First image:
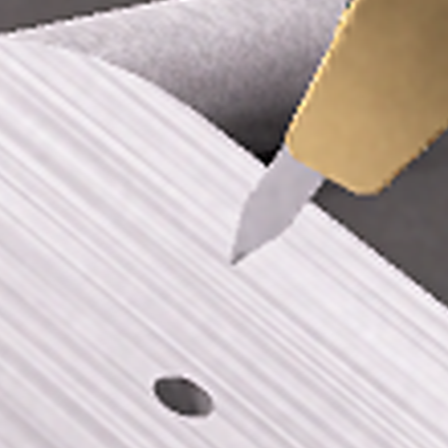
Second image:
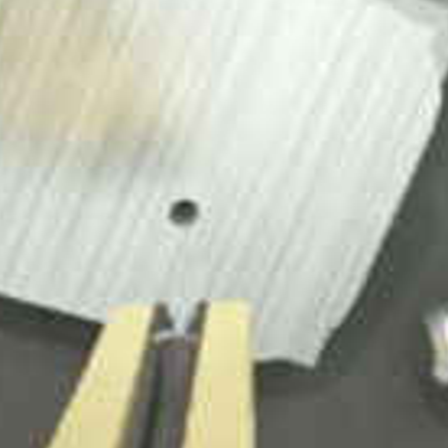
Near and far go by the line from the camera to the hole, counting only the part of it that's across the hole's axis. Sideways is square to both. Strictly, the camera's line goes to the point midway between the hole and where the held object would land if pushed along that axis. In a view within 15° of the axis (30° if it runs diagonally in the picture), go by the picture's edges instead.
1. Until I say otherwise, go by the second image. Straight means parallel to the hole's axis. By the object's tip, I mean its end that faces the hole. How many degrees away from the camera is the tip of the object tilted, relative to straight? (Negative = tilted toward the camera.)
-4°

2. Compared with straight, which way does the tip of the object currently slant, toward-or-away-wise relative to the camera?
Toward the camera

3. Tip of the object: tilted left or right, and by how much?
Right by 13°

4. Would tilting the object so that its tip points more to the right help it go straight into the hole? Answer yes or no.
no

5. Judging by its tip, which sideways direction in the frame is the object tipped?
Right

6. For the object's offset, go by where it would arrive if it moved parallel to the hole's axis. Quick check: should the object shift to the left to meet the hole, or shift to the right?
It should shift to the left.

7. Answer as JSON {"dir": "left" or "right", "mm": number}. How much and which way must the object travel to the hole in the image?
{"dir": "left", "mm": 1}

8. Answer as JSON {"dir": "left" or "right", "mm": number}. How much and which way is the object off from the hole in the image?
{"dir": "right", "mm": 1}

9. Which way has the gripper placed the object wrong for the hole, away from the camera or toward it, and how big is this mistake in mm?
Toward the camera, 1 mm.

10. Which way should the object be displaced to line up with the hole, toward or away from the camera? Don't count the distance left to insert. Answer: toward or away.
away
